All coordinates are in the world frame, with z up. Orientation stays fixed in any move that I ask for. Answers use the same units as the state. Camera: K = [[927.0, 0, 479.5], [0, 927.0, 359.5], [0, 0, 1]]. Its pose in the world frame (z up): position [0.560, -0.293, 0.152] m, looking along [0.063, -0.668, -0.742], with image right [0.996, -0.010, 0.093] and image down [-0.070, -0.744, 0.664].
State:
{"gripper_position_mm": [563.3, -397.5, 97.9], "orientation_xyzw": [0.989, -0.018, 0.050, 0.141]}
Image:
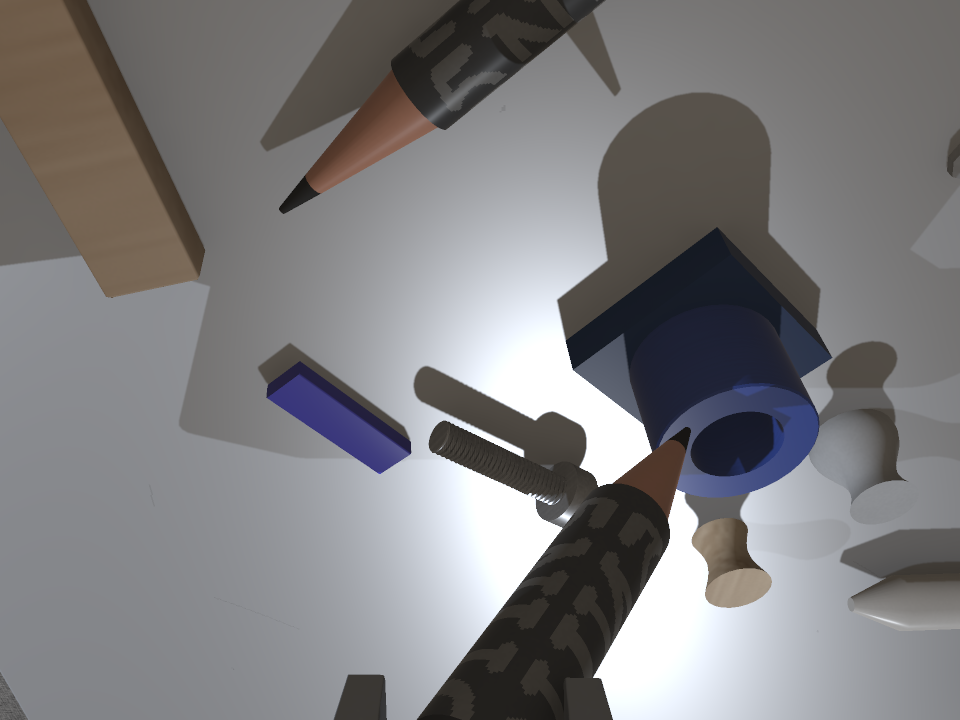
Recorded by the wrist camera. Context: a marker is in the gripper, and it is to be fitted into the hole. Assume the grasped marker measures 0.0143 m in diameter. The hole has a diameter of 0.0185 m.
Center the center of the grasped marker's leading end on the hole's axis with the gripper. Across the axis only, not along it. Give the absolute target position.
[576.0, -408.0, 97.9]
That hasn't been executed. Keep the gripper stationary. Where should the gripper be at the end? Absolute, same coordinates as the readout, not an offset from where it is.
[563.3, -397.5, 97.9]
